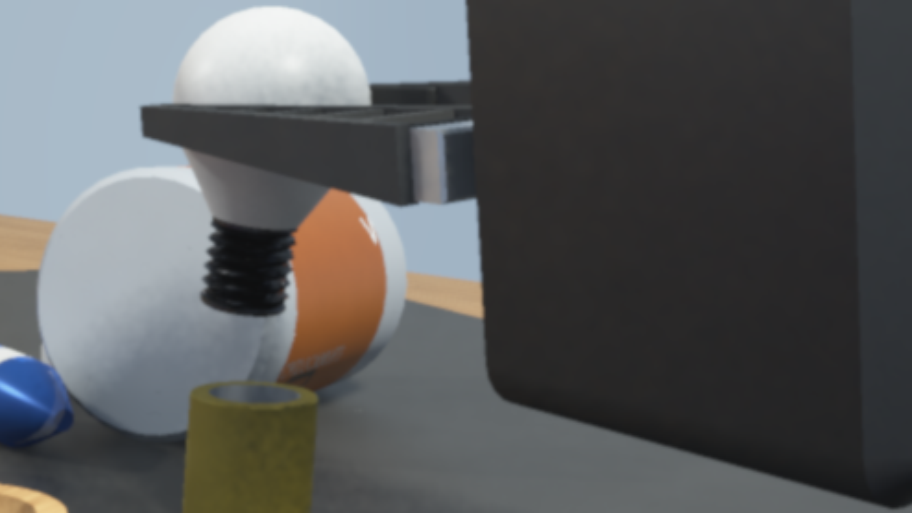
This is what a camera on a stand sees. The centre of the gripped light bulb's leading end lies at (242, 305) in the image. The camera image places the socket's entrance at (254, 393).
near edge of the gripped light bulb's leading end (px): (241, 315)
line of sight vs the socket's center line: 78 deg
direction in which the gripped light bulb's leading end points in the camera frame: [-0.16, 0.98, 0.14]
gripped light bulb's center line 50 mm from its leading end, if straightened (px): (259, 43)
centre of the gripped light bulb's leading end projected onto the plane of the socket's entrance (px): (237, 392)
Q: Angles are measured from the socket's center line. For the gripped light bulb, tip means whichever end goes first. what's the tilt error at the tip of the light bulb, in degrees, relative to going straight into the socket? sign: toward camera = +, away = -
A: -6°
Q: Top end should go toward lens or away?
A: away
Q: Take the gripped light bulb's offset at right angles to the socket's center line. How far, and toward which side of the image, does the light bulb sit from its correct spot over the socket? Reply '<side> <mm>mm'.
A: left 3mm
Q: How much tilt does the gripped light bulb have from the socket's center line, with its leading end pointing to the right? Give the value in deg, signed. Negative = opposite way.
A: -5
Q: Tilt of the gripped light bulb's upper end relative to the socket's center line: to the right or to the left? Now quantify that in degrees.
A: right, 5 deg
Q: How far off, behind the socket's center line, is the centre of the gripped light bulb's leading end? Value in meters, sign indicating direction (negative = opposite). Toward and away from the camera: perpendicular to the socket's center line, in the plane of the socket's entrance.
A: 0.000
